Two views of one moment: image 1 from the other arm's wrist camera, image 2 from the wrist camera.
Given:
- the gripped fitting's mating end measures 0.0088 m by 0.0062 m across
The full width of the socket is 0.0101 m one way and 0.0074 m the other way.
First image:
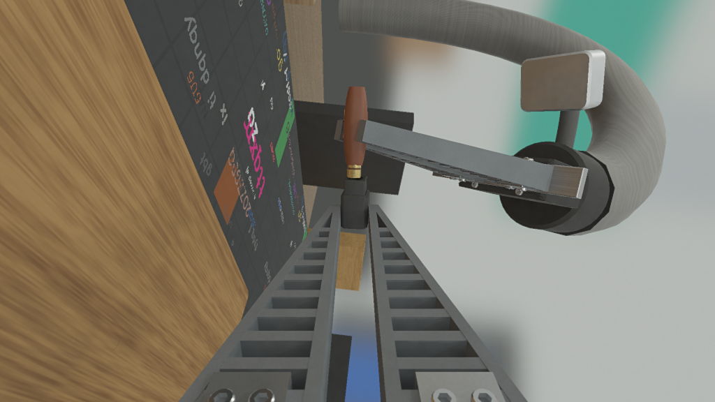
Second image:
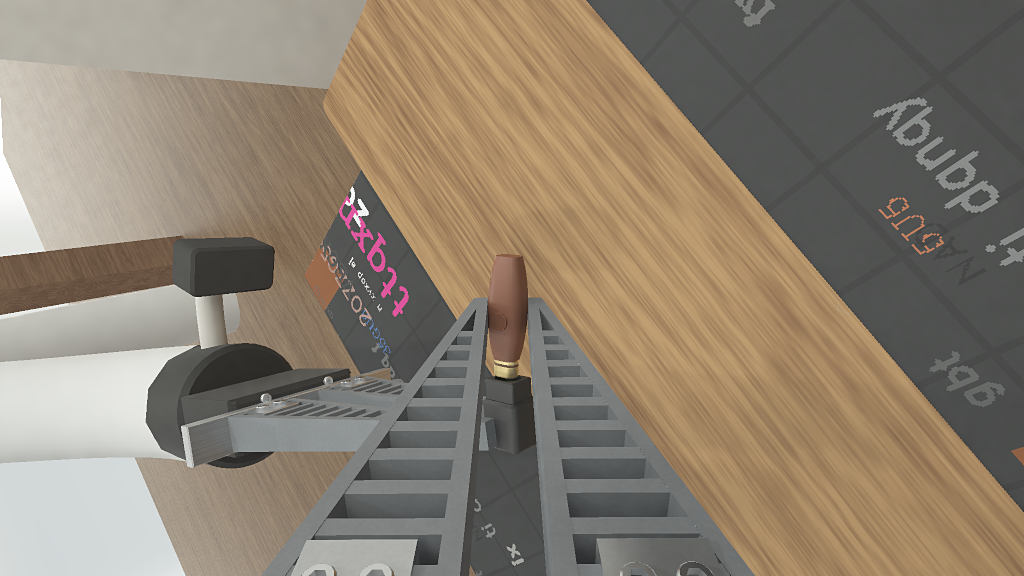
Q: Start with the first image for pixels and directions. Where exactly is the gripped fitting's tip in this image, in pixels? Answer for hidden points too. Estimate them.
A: (353, 177)
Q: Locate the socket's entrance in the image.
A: (355, 177)
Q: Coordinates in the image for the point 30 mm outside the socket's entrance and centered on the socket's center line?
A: (356, 114)
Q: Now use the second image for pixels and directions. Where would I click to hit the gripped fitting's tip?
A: (506, 375)
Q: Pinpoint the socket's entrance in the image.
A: (508, 377)
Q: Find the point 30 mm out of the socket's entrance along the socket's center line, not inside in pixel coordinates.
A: (503, 291)
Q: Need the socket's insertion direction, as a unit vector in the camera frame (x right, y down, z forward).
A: [0.06, 0.99, 0.11]
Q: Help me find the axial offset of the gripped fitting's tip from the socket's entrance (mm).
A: 1 mm
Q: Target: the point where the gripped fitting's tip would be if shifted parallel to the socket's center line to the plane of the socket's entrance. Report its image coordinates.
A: (506, 376)
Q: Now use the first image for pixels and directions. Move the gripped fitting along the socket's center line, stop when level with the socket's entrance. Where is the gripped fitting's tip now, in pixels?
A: (353, 178)
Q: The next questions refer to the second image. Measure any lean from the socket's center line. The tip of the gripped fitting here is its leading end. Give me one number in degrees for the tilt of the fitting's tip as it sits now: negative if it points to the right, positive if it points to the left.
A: +5°
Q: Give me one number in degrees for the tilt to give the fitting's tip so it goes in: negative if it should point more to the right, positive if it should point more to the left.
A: -5°
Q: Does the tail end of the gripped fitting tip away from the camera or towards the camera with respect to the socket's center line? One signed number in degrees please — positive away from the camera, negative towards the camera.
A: -5
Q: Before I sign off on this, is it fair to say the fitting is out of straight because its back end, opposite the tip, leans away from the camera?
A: No
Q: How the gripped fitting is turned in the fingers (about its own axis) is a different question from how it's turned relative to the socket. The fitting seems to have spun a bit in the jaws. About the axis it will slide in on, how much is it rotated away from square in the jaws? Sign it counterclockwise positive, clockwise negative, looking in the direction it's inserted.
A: -31°
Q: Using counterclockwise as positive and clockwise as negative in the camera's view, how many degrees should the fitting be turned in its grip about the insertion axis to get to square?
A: +31°
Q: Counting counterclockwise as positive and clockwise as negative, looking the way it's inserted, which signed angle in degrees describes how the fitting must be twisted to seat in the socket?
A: -11°
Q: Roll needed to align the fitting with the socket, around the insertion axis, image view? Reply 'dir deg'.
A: cw 11
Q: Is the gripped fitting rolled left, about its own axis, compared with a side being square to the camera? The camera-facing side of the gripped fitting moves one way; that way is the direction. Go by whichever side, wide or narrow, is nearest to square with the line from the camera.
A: yes
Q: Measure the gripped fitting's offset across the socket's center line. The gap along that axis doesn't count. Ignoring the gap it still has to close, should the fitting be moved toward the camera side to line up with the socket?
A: Yes
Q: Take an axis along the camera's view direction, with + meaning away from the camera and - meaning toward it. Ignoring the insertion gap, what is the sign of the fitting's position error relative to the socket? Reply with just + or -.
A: +
